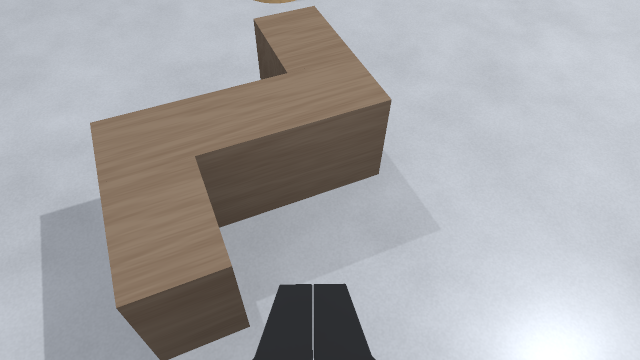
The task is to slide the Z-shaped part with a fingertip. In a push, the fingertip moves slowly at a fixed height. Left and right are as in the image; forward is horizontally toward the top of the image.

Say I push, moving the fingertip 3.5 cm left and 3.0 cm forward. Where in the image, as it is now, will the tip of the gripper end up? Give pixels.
(174, 204)

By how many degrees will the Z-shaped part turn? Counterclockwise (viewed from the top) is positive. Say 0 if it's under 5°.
-22
